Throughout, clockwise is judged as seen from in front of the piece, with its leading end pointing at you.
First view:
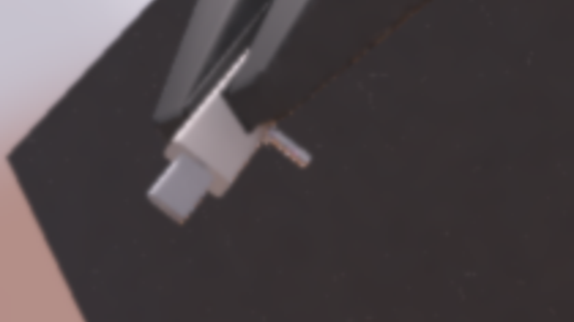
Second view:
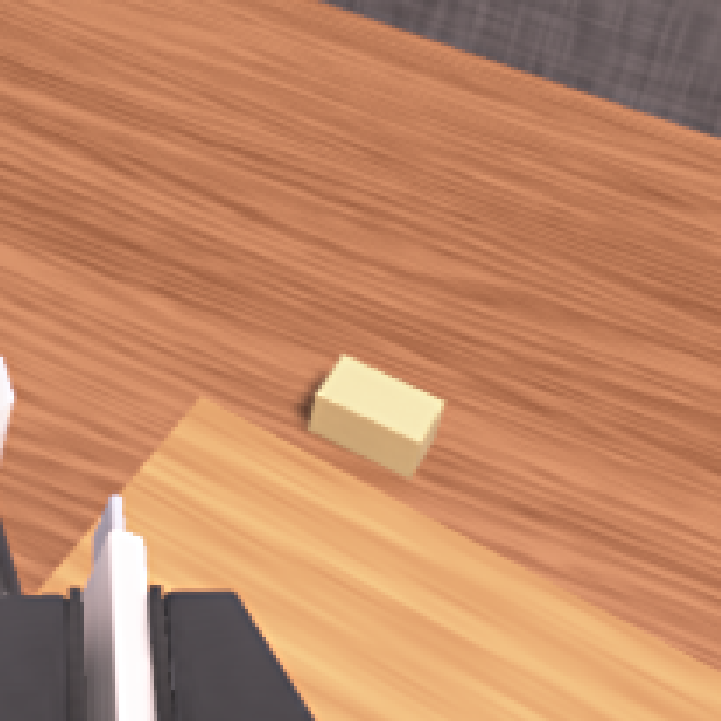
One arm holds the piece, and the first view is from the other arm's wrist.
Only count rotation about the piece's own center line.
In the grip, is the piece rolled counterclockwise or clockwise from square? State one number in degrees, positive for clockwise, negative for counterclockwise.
-22.9

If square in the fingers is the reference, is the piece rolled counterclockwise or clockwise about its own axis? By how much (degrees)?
counterclockwise, 22.9°

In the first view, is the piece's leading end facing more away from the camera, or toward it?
toward
